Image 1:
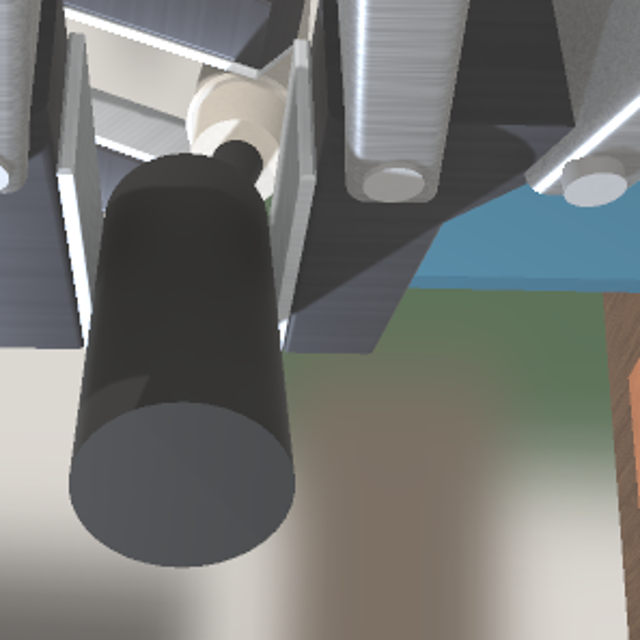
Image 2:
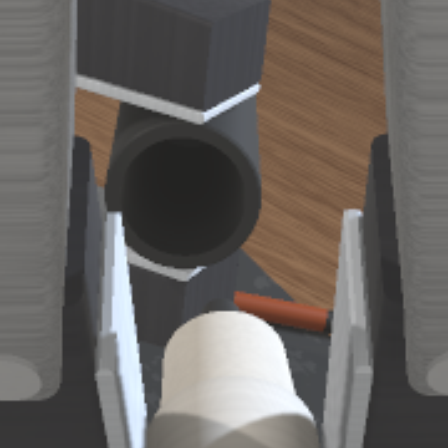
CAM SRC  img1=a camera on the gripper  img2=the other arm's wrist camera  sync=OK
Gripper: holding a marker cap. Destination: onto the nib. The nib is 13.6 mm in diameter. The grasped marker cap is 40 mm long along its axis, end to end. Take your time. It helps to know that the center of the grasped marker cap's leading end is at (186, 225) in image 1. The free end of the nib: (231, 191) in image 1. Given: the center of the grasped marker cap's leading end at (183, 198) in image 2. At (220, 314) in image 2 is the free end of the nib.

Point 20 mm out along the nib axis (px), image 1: (216, 271)
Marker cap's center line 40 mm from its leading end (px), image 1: (182, 487)
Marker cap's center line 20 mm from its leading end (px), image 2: (187, 134)
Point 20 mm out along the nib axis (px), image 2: (211, 216)
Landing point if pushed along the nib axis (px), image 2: (188, 282)
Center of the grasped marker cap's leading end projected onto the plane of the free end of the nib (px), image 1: (202, 161)
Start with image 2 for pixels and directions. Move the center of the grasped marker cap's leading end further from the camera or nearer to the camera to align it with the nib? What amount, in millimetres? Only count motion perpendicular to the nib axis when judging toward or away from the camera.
Further, 4.2 mm
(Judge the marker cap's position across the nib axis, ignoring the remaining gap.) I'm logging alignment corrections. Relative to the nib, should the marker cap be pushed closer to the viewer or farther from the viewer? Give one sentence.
It should be pushed farther from the viewer.
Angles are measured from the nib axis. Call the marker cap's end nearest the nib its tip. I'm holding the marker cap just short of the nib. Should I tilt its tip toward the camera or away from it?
Away from the camera.
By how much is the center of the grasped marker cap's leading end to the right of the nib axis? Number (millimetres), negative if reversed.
-3.1
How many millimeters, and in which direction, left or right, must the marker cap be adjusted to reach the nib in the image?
3.1 mm, right
